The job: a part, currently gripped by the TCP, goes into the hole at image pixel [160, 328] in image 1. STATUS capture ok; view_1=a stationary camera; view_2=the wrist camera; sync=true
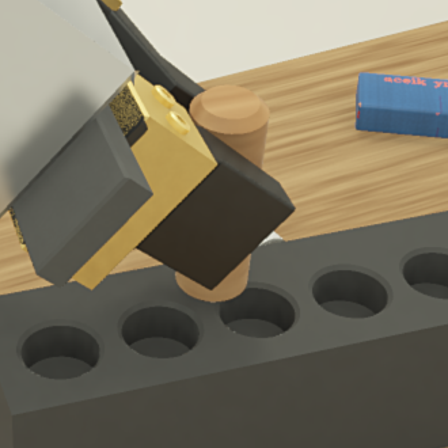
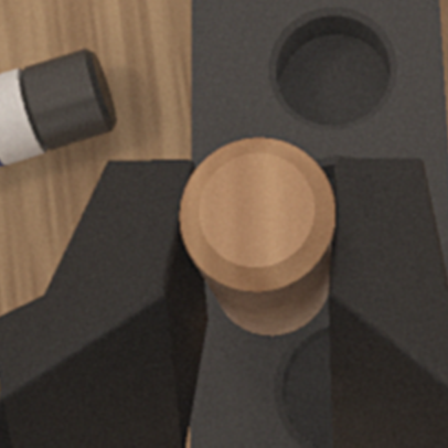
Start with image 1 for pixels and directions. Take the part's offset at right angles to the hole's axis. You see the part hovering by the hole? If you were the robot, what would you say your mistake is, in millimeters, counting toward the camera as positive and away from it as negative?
-13.4 mm

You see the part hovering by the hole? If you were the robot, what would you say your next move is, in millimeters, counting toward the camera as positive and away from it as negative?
+13.4 mm

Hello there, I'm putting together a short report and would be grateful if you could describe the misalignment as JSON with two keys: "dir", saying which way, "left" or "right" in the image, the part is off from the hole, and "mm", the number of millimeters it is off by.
{"dir": "right", "mm": 9.7}

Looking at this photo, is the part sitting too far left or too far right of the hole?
It's sitting too far right.

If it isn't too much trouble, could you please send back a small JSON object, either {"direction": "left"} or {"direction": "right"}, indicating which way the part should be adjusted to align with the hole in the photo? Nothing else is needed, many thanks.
{"direction": "left"}

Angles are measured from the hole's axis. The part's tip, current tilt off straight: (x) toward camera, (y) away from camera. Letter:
y
